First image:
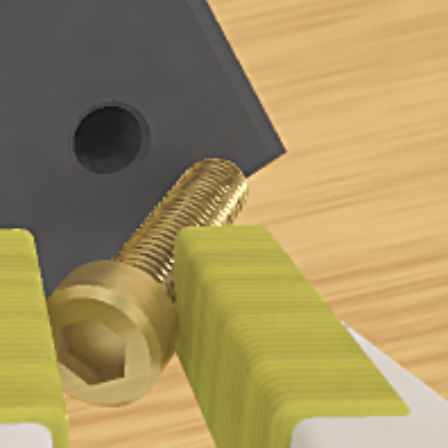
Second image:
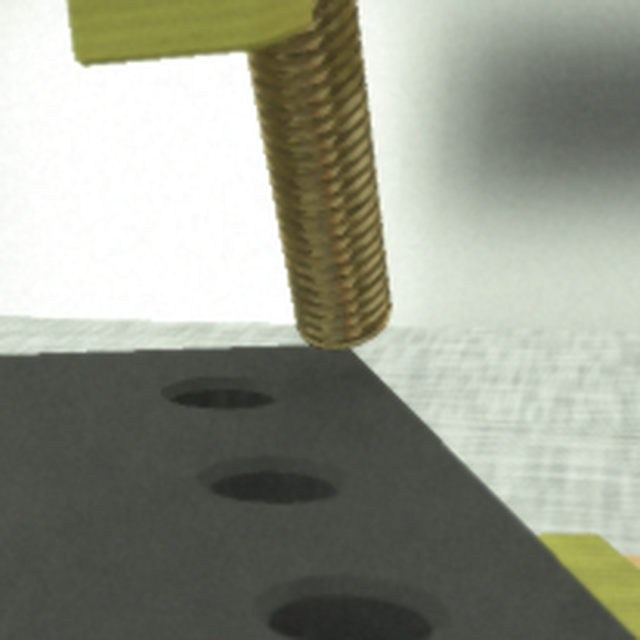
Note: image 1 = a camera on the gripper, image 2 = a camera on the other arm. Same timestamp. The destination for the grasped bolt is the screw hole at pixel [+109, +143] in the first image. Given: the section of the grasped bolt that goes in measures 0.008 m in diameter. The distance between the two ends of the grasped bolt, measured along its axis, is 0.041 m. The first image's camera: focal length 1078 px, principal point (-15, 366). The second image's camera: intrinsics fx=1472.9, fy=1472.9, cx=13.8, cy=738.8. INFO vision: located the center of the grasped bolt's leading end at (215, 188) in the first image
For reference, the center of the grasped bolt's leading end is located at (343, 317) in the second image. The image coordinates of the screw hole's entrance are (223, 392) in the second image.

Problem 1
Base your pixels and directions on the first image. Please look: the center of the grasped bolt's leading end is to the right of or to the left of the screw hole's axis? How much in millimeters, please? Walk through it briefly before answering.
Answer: Tip at (215, 188), screw hole at (109, 143)
Gap along the axis ≈ 3.8 mm
Pushed straight in, it lands at (205, 177)
Its miss has a component of 99.8 px right
Scale that way ≈ 8.18 px/mm
Offset = 99.8 / 8.18 = 12.2 mm
=> Right, 12.2 mm
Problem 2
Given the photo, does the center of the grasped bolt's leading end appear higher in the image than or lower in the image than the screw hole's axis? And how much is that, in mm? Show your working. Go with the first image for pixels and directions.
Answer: Tip at (215, 188), screw hole at (109, 143)
Gap along the axis ≈ 3.8 mm
Pushed straight in, it lands at (205, 177)
Its miss has a component of 38.8 px toward the bottom of the picture
Scale that way ≈ 8.08 px/mm
Offset = 38.8 / 8.08 = 4.8 mm
=> Lower, 4.8 mm
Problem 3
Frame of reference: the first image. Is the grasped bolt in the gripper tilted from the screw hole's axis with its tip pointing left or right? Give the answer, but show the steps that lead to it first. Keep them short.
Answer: Tip at (215, 188)
30 mm back along its center line: (132, 299)
If it were straight, that would be at (315, 304)
The difference has a component of 166.4 px left
At about 10.16 px/mm, that's 166.4 / 10.16 = 16.4 mm
Its back end leans asin(16.4 / 30) = 33° that way, so its tip points right
=> Right
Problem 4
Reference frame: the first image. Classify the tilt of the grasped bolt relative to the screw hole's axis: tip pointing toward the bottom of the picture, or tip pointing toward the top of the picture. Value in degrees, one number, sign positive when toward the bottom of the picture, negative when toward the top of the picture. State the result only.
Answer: -2
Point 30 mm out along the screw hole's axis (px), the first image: (182, 247)
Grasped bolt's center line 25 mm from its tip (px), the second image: (302, 42)
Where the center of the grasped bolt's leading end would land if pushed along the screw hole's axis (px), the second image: (340, 365)
